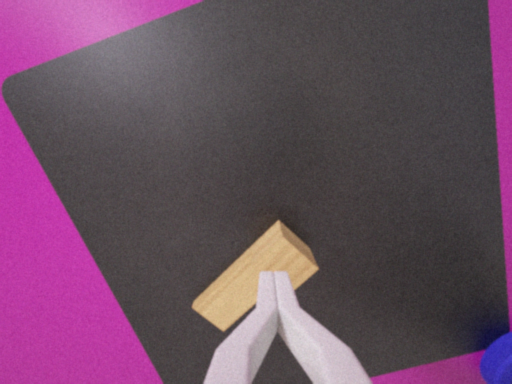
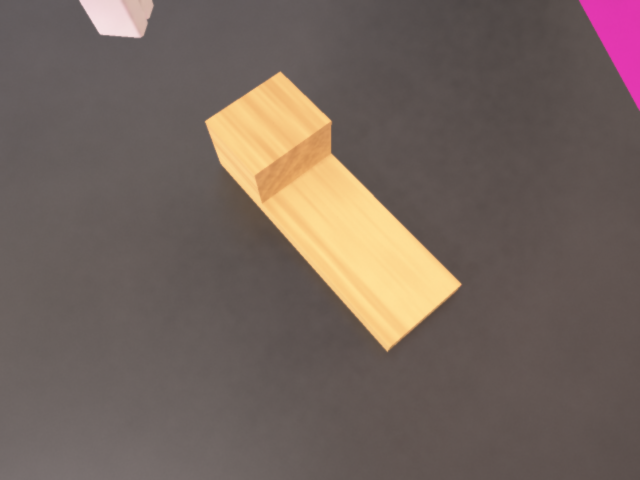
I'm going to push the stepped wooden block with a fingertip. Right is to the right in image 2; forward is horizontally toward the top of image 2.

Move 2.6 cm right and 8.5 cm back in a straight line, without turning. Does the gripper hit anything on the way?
No.
